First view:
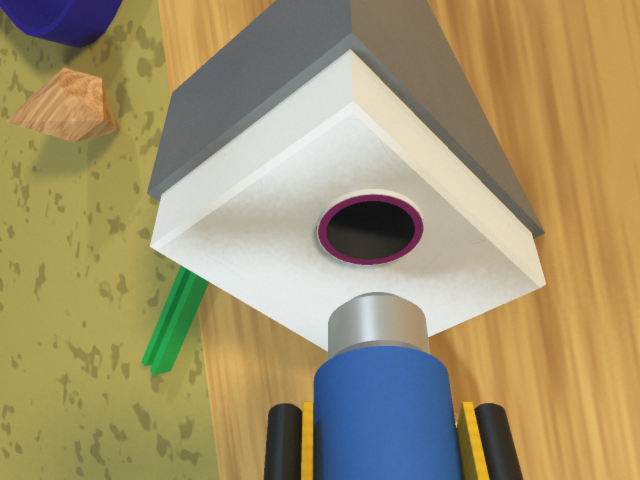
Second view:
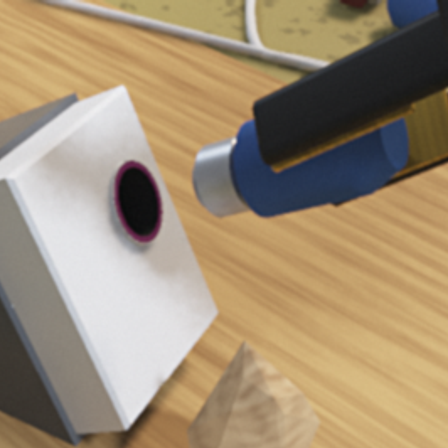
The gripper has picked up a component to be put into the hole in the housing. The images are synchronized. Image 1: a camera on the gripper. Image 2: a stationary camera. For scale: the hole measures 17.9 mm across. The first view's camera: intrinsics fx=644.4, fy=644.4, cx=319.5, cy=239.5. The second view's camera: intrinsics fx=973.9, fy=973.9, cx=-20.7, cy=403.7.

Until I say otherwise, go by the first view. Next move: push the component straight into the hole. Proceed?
Yes. It's lined up and straight, so push it straight in.
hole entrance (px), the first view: (370, 231)
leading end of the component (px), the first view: (375, 311)
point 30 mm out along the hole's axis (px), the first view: (379, 362)
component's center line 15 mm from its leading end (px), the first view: (381, 386)
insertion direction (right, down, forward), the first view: [0.00, -0.75, 0.66]
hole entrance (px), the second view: (138, 201)
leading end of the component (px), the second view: (205, 183)
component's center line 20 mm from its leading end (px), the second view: (283, 163)
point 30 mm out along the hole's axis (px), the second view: (245, 172)
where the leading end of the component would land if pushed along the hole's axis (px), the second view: (138, 201)
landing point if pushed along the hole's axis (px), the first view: (370, 231)
